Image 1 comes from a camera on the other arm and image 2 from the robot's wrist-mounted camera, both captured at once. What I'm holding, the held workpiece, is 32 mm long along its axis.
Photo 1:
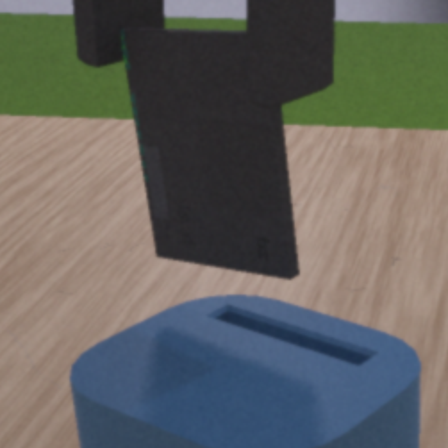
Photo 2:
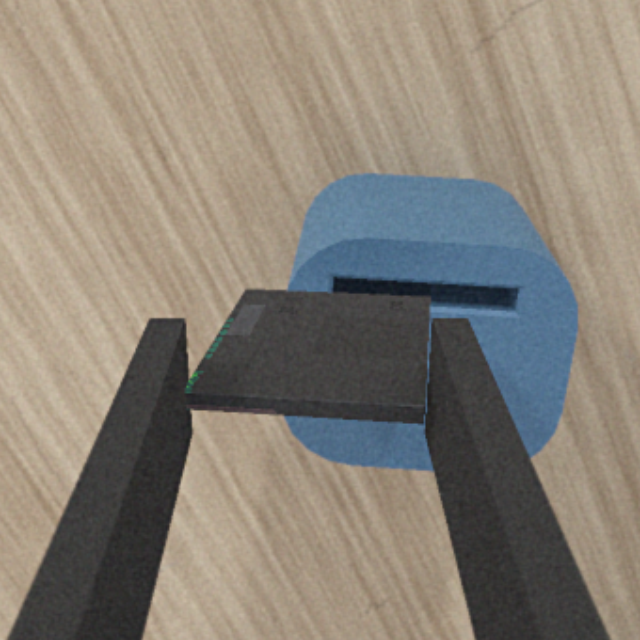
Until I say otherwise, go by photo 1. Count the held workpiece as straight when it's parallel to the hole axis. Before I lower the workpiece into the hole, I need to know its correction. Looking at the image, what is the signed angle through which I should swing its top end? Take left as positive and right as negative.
-3°
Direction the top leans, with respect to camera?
Away from the camera.
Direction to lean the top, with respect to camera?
Toward the camera.
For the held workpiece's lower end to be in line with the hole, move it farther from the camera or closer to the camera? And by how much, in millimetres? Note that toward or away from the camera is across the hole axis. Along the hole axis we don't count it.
closer, 8.6 mm
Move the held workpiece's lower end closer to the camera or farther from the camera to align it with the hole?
closer
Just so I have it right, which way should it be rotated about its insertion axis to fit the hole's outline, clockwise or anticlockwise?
Clockwise
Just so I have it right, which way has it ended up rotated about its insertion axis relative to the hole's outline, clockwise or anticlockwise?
Anticlockwise
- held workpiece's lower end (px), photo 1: (225, 266)
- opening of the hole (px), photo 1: (289, 333)
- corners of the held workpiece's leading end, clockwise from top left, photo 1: (156, 257), (166, 253), (300, 275), (290, 280)
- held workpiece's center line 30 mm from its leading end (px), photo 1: (195, 46)
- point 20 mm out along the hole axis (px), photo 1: (283, 192)
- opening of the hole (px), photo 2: (424, 295)
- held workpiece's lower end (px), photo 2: (337, 299)
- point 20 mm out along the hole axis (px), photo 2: (434, 352)
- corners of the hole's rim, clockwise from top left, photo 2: (333, 278), (519, 289), (515, 313), (331, 301)
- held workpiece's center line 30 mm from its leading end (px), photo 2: (304, 399)
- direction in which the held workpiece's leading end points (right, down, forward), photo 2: [0.14, -0.43, 0.89]
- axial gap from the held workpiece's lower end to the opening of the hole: 6.7 mm
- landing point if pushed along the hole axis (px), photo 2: (338, 283)
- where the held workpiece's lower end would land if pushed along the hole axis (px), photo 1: (228, 309)
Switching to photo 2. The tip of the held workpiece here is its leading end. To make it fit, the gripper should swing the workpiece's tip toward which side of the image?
Left
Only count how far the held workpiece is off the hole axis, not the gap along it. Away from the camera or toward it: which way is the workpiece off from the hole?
toward
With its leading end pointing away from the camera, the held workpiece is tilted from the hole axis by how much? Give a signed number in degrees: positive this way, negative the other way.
0
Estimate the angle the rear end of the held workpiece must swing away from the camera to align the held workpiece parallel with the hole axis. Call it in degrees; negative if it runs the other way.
0
